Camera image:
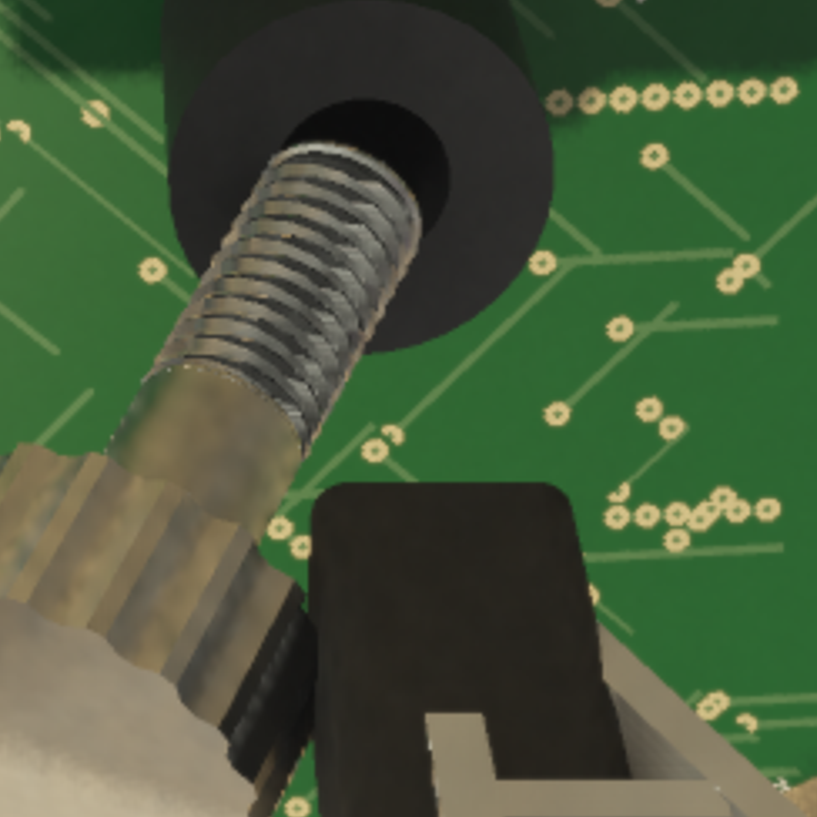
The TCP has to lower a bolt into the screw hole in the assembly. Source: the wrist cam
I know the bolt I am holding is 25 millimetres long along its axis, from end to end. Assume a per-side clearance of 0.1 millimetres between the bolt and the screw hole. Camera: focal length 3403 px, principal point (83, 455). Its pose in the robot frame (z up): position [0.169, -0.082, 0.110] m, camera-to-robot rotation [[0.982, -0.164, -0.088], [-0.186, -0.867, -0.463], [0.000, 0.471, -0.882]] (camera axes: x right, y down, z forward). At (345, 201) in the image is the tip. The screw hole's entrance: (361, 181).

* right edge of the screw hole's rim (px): (449, 166)
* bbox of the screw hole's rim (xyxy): [272, 99, 449, 262]
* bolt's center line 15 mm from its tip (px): (171, 514)
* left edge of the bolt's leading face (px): (268, 188)
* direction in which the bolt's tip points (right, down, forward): [0.41, -0.71, 0.57]
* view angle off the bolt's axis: 49°
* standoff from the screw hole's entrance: 1.6 mm
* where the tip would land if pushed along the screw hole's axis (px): (342, 182)
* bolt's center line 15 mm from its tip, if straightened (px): (378, 400)
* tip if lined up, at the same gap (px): (364, 200)
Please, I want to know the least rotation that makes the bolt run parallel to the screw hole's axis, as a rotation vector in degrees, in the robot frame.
[-17, 29, 0]
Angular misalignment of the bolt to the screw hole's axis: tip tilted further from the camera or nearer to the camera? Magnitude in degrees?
18° nearer
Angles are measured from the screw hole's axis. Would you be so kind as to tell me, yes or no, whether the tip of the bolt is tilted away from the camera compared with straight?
No
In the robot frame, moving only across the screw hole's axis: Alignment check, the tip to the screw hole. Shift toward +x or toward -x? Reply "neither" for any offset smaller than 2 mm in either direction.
neither
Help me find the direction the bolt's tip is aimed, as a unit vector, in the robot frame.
[0.47, 0.27, -0.84]
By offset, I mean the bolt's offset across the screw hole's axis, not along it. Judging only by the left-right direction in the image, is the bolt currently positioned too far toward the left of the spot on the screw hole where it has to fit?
Yes
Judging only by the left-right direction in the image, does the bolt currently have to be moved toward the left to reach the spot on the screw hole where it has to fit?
No
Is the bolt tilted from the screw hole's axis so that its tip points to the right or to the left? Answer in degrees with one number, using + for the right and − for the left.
28
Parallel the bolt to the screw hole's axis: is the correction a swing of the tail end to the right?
yes
